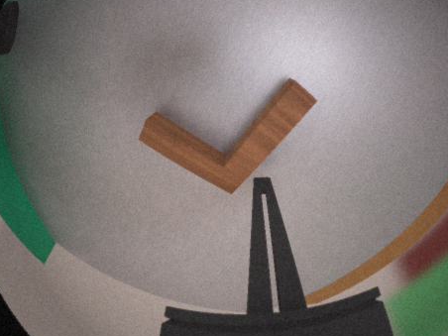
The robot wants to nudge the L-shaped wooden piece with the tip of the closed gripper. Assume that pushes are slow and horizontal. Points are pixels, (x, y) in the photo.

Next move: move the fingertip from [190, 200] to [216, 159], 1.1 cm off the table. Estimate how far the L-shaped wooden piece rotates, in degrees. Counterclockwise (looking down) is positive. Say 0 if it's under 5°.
0
